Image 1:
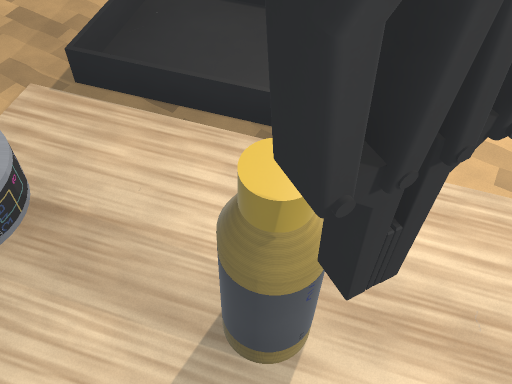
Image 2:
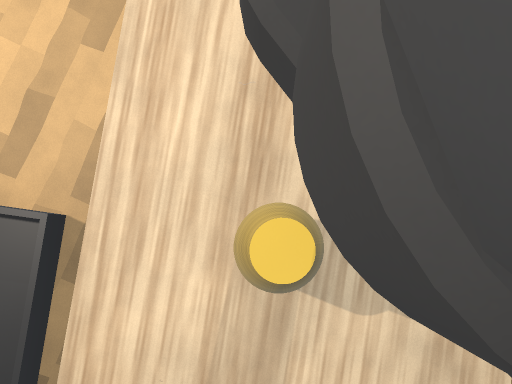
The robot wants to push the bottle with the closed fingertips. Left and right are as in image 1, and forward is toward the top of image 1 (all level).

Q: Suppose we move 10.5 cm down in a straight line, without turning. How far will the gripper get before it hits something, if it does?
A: All the way
